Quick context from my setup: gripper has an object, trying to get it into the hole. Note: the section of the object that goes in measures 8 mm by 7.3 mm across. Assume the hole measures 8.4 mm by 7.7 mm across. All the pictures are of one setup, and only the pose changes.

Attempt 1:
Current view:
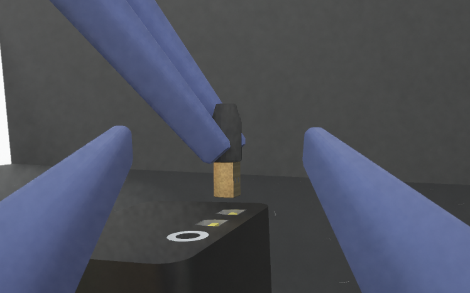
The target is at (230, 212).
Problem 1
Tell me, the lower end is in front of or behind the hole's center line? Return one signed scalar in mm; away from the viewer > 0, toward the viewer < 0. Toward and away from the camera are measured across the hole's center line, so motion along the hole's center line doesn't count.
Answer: -0.9

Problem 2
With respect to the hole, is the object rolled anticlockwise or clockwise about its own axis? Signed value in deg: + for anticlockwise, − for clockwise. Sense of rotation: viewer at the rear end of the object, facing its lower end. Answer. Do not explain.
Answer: 3

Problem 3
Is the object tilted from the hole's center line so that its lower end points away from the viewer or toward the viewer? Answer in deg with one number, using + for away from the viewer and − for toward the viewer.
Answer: -3

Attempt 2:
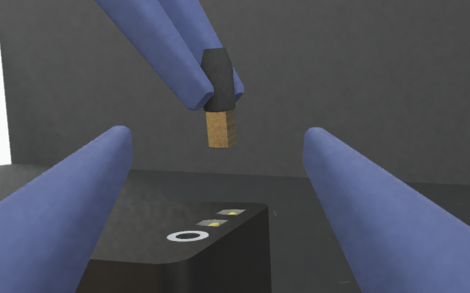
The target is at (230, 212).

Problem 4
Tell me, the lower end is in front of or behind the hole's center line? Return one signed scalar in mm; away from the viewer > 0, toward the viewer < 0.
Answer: -4.4

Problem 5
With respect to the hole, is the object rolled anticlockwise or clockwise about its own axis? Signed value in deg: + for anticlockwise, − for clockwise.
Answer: 0

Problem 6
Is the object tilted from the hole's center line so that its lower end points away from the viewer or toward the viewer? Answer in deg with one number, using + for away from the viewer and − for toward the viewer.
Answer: 8

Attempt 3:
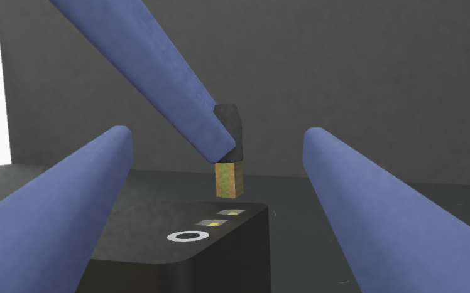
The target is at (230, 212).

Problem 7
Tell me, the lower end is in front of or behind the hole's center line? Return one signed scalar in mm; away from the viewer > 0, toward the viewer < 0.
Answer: 0.0

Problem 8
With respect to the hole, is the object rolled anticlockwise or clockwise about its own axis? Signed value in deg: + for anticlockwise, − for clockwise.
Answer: 0

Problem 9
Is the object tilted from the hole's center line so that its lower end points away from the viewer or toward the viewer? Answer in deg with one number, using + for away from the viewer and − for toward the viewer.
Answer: 0

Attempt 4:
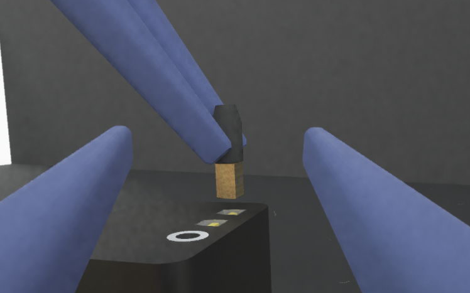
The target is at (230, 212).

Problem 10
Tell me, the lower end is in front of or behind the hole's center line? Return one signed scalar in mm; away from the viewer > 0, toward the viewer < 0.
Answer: 0.0

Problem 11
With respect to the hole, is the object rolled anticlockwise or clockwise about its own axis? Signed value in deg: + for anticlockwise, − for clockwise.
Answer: 0

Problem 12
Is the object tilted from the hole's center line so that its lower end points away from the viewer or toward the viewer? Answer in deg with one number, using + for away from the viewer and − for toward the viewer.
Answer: 0

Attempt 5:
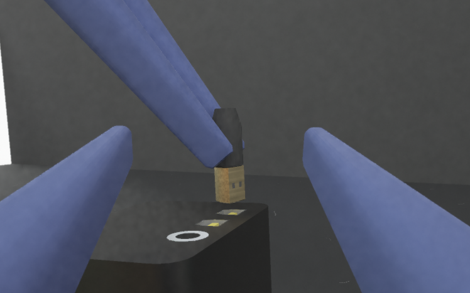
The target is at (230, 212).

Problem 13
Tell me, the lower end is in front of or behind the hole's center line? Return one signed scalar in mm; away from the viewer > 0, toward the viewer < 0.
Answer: -1.4

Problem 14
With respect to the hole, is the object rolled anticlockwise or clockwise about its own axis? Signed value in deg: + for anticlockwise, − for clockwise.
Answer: -20

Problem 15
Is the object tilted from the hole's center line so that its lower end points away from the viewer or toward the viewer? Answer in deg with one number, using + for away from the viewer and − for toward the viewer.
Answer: 0

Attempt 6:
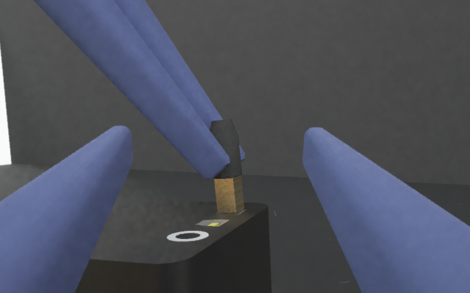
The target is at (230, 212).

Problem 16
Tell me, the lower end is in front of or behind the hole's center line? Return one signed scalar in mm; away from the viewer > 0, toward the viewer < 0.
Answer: 0.0

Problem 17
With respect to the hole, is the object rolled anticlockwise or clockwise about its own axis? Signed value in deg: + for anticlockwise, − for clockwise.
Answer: 0

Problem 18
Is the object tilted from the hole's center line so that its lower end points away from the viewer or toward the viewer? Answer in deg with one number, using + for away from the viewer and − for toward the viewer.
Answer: -1

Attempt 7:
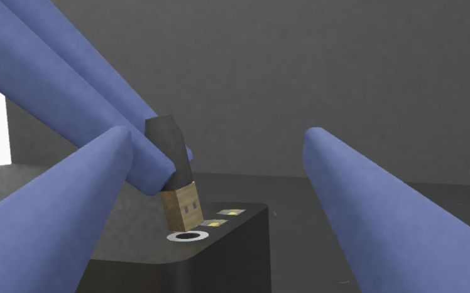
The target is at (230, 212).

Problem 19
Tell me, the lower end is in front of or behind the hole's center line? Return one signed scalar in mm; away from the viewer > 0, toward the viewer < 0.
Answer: -31.3

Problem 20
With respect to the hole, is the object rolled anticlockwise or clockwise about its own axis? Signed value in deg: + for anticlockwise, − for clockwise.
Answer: -15

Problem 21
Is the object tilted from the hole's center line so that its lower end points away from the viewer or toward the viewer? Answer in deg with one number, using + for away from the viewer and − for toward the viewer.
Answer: 4

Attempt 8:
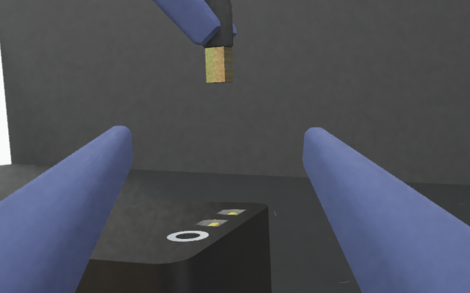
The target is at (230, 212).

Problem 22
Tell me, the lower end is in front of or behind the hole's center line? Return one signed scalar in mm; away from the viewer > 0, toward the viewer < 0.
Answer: 5.9

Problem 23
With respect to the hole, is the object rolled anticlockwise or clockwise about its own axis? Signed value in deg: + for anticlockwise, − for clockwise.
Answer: 0

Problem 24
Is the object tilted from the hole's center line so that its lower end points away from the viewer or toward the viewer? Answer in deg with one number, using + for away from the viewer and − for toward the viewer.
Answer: 4
